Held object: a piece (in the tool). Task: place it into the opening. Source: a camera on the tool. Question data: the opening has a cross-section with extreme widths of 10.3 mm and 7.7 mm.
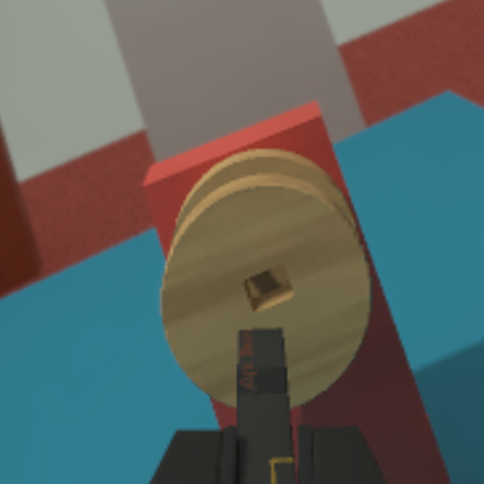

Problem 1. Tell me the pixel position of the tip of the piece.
[260, 345]
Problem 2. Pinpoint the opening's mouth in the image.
[268, 288]
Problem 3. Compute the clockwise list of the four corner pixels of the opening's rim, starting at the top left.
[242, 280], [283, 263], [294, 296], [253, 313]
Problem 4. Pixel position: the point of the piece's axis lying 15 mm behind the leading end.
[262, 406]
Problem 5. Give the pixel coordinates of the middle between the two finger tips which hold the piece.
[267, 472]
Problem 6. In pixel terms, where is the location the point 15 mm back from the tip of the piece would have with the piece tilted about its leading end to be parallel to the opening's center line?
[261, 398]
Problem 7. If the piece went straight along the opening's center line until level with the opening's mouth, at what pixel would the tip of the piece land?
[259, 303]
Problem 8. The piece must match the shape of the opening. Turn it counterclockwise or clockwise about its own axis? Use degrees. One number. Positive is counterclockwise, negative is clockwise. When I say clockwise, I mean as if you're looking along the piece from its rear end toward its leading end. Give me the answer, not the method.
+19.6
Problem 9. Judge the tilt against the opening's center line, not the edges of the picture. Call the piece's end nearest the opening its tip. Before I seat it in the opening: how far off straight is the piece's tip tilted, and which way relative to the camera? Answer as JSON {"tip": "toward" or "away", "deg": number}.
{"tip": "toward", "deg": 5.0}
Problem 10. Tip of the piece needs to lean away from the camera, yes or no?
Yes
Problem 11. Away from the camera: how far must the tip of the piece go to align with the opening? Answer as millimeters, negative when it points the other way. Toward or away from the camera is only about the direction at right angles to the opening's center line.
-3.1
